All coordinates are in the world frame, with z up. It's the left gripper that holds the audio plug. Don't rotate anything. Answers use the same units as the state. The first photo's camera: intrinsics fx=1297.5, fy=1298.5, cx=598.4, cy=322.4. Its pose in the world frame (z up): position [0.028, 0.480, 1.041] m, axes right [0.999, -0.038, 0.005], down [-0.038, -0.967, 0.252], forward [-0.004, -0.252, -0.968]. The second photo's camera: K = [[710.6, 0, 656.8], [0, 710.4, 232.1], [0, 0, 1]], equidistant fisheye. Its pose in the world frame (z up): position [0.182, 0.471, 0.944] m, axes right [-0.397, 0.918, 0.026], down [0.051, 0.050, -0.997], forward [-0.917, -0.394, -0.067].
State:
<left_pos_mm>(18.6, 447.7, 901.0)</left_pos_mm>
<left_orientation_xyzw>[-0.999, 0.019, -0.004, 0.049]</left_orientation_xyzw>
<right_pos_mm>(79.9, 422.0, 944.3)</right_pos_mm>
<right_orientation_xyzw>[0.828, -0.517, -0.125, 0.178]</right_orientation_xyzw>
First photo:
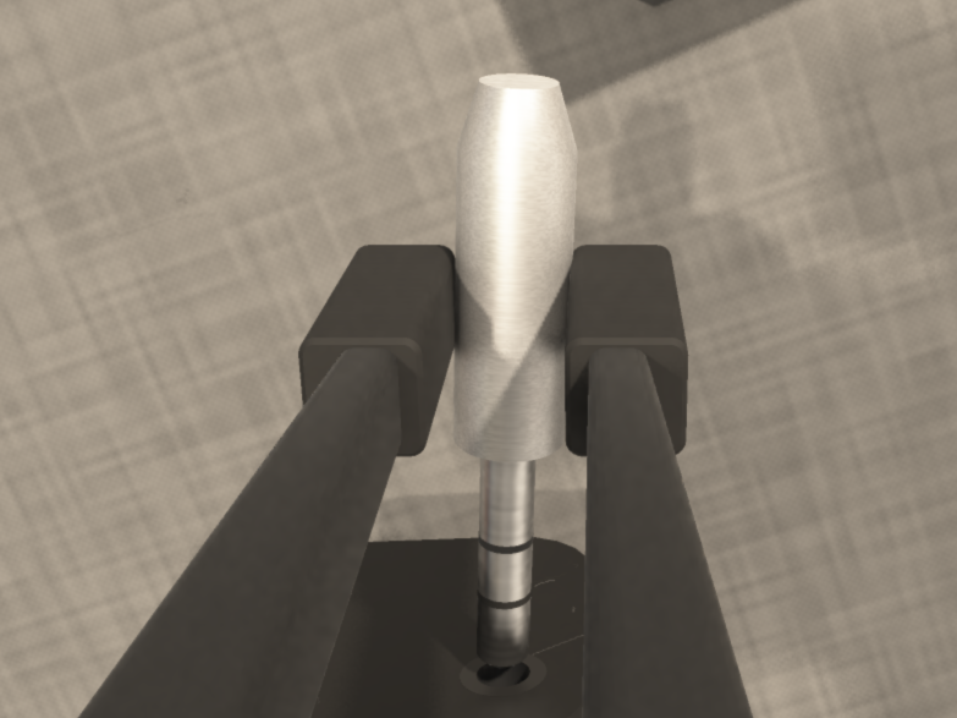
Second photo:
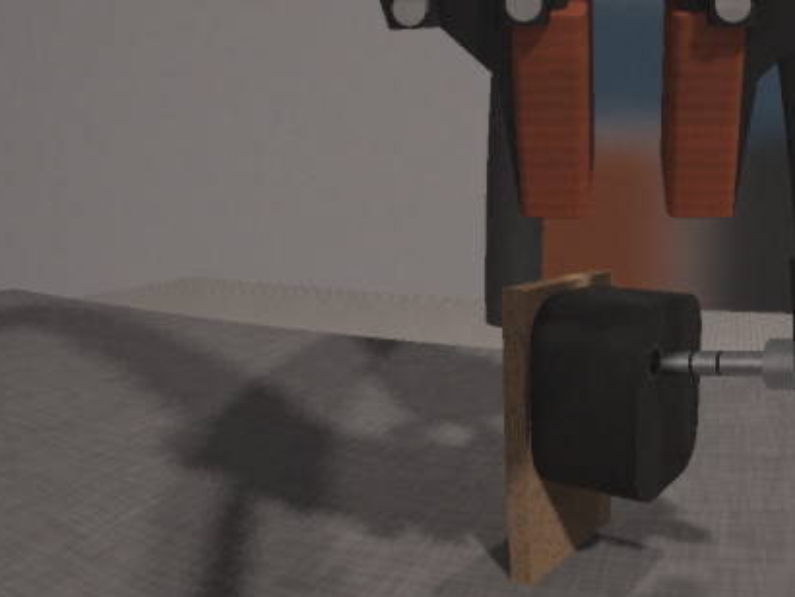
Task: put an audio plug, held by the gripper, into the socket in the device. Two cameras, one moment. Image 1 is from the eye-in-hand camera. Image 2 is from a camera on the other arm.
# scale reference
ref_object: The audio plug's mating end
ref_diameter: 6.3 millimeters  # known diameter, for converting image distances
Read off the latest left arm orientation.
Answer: [-0.999, 0.019, -0.004, 0.049]
